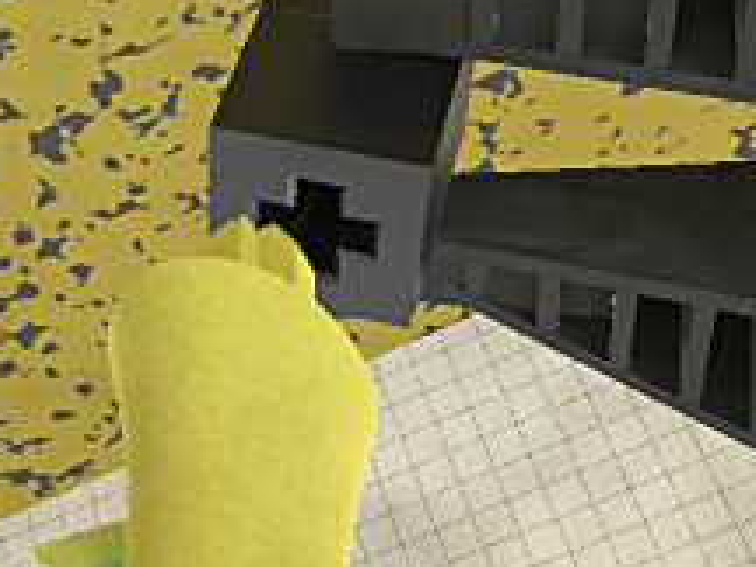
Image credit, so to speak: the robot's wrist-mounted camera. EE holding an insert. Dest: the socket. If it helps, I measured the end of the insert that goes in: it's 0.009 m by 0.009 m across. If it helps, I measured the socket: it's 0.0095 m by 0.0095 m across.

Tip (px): [250, 242]
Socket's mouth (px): [313, 231]
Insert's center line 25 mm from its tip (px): [242, 495]
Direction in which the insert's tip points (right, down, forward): [0.02, -0.73, 0.68]
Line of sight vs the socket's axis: 43.7°
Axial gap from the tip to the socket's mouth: 7 mm
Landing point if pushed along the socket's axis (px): [274, 181]
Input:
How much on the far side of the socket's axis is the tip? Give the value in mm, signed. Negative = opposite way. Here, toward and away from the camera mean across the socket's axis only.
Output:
-4
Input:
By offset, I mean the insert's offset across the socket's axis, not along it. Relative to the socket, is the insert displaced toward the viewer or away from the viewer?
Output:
Toward the viewer
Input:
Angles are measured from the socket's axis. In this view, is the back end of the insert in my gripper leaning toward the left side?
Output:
No
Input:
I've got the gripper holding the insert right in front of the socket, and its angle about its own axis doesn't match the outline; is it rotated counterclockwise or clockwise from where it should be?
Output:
It's rotated 28.2° counterclockwise from where it should be.
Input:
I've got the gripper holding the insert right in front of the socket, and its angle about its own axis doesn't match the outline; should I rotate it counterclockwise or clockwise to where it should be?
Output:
Rotate it 28.2° clockwise.
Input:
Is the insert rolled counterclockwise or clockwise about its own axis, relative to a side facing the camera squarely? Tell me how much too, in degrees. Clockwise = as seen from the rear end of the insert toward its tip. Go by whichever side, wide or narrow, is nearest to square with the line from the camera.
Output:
Counterclockwise, 28.2°
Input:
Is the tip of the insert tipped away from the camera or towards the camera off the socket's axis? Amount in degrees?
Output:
Away, 6.0°
